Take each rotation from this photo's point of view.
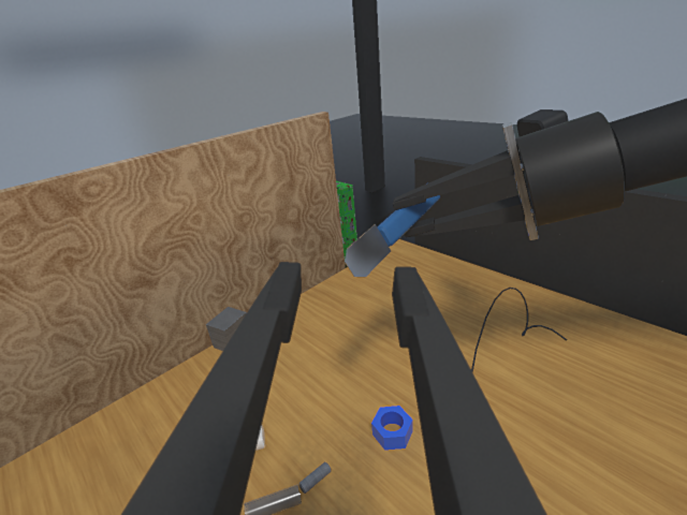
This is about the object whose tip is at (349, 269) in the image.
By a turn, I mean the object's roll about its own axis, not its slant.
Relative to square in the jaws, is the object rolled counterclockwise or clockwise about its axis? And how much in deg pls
12° counterclockwise

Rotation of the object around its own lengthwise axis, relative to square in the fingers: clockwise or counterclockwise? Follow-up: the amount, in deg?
12° counterclockwise
